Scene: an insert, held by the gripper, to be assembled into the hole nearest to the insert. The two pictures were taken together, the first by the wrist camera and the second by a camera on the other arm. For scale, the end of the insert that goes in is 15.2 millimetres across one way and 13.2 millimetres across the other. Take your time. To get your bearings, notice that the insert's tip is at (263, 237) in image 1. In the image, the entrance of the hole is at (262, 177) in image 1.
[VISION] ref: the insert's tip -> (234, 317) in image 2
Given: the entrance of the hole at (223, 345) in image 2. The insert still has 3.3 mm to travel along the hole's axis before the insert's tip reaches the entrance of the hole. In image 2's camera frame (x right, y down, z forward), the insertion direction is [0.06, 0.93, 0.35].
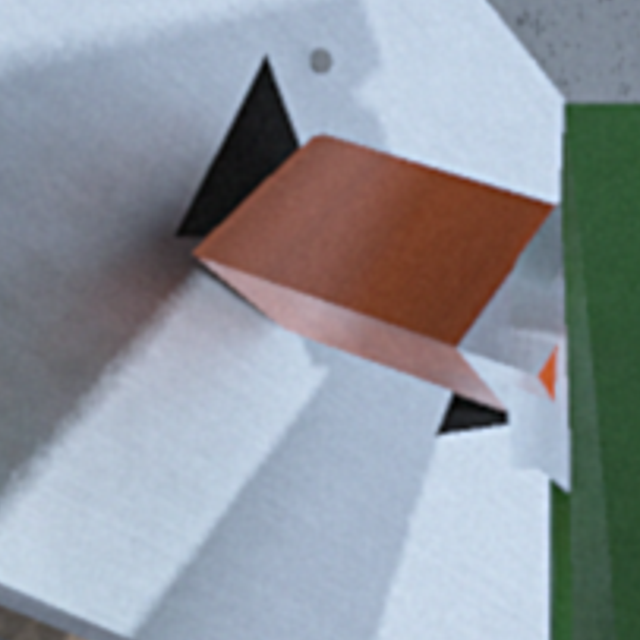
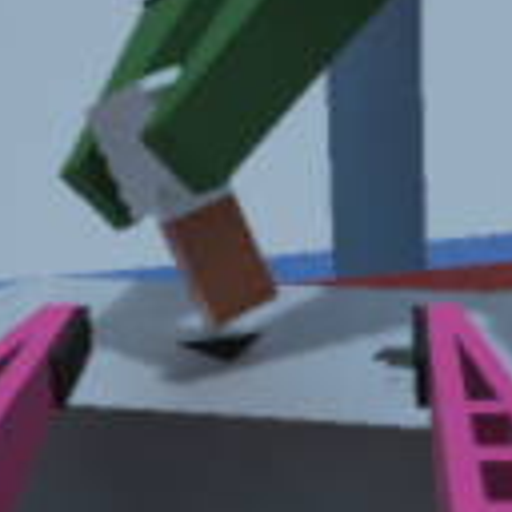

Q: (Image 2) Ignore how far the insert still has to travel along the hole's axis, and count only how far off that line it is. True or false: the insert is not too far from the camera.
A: False
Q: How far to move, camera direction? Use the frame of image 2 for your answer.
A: 4.7 mm toward the camera.
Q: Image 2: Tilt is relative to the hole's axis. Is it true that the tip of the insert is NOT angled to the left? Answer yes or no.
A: yes
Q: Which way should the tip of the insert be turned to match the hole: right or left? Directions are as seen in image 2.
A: Left
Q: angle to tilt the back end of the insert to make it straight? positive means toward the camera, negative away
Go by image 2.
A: +14°
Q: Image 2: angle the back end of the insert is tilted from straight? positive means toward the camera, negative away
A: -14°
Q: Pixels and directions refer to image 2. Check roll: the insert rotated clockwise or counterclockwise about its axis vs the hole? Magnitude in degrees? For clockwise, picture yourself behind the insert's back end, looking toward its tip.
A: Clockwise, 24 degrees
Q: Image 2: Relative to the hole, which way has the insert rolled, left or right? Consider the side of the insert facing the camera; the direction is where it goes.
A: Left
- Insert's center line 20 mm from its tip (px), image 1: (518, 324)
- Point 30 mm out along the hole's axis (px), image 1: (604, 172)
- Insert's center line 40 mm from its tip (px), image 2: (136, 100)
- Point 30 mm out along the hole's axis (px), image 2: (205, 172)
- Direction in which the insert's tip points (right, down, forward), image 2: [0.40, 0.91, 0.14]
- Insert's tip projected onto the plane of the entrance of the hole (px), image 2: (235, 335)
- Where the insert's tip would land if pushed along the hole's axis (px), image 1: (232, 236)
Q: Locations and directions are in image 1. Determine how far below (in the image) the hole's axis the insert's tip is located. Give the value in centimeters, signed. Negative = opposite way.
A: 0.43
